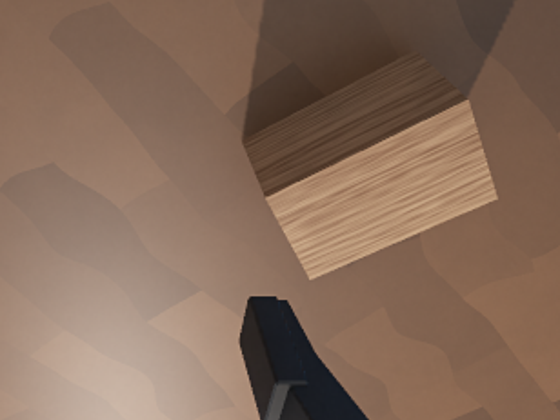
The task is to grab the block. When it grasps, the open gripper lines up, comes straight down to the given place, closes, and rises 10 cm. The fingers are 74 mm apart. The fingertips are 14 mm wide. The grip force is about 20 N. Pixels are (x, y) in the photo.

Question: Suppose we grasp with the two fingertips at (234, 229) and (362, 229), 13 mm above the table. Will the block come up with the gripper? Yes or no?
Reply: No
